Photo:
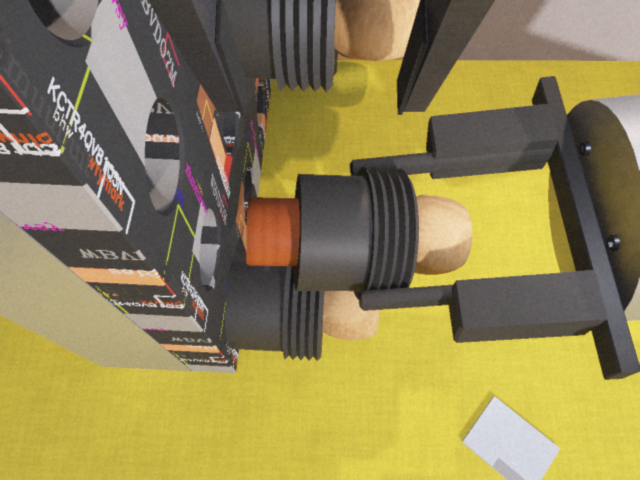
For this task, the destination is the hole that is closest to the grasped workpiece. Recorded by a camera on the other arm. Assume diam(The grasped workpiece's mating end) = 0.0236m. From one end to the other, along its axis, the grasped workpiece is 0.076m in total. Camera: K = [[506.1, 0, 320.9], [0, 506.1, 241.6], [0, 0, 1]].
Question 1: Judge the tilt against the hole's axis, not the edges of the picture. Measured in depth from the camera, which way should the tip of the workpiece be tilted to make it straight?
Away from the camera
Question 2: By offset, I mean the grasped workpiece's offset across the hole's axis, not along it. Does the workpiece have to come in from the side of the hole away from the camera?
Yes
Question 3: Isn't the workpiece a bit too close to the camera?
No
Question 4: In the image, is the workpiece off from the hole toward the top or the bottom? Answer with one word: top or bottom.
top
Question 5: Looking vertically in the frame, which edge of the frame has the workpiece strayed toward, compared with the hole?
The top edge
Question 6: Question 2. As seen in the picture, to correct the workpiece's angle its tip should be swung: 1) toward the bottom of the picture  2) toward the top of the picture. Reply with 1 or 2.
2
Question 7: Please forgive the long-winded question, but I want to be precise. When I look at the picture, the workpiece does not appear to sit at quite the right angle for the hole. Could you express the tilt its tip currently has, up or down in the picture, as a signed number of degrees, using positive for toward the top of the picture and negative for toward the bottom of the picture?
-2°
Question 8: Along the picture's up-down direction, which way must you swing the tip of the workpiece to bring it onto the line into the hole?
Upward
